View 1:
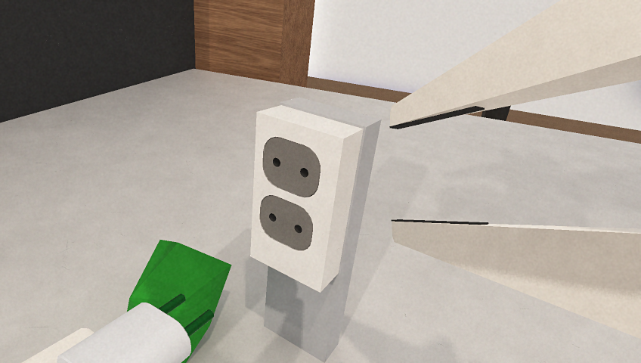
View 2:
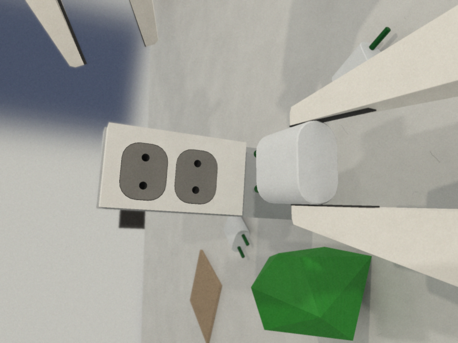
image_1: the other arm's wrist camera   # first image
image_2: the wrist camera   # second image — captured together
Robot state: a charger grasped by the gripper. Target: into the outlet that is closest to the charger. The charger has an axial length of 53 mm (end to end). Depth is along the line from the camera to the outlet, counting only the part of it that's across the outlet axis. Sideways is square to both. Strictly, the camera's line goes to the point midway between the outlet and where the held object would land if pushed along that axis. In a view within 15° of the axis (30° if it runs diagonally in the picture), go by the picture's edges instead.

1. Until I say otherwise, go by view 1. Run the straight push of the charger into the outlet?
Not yet. Turn the charger 5° clockwise, as seen from its rear end. Move the charger 7.6 mm up in the image and 10.3 mm toward the camera. Then guide it straight in.
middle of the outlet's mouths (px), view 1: [285, 223]
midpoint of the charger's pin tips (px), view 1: [197, 304]
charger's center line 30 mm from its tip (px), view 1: [140, 346]
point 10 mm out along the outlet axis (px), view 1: [275, 230]
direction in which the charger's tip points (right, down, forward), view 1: [0.52, -0.32, 0.79]
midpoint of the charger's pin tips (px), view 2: [257, 171]
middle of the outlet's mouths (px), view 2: [196, 176]
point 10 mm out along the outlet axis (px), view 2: [201, 175]
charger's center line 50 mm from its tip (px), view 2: [313, 163]
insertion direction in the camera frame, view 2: [-0.38, 0.08, 0.92]
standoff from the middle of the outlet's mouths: 68.6 mm
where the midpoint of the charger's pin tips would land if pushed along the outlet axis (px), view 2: [213, 179]
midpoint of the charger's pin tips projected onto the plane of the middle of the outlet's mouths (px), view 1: [282, 240]
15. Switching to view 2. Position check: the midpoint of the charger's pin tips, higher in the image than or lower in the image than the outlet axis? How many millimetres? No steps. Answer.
lower, 4.1 mm
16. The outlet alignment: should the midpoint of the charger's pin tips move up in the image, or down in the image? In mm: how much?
up, 4.1 mm
